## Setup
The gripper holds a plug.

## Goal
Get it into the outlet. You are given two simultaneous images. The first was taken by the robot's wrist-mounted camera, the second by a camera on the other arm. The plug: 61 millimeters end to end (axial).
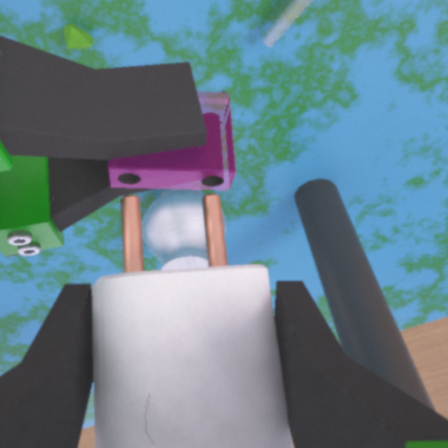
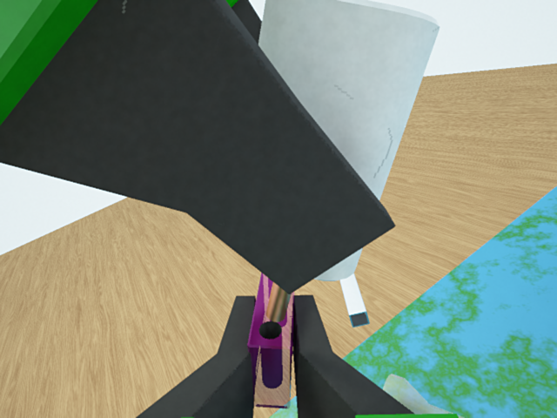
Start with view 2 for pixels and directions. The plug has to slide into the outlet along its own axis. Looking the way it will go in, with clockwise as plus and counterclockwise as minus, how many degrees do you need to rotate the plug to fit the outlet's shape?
-10°

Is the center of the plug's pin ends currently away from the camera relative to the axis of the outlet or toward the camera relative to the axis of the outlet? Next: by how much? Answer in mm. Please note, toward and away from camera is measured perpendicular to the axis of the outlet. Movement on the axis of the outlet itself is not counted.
0 mm

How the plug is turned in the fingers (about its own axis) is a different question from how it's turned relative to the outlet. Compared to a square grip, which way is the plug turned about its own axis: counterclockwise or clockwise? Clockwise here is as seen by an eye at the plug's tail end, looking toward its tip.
clockwise

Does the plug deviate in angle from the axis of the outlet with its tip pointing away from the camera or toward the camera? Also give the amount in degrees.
4 degrees toward

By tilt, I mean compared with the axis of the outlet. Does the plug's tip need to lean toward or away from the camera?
It needs to lean away from the camera.

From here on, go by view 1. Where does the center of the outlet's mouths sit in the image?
(171,180)

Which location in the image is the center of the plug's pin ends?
(171,196)

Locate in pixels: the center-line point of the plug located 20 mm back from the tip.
(178,285)

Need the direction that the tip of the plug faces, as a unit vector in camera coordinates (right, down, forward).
[-0.09, -0.94, 0.31]

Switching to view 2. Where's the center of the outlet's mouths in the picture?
(274,300)

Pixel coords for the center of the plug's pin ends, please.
(284,291)

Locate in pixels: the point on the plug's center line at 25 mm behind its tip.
(307,201)

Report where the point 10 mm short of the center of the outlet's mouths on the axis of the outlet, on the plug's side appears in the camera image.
(273,268)

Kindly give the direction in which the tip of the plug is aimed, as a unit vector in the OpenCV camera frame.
[-0.19, 0.89, 0.41]

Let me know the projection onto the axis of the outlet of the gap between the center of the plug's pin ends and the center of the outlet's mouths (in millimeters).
3

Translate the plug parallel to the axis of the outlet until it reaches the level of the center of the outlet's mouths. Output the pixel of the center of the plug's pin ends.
(284,300)

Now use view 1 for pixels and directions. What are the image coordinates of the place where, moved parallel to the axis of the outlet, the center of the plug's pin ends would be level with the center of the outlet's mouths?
(171,185)

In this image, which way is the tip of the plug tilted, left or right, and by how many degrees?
Left, 4 degrees

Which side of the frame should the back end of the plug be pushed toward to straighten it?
Left

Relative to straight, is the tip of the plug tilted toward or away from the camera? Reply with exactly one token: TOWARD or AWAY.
TOWARD
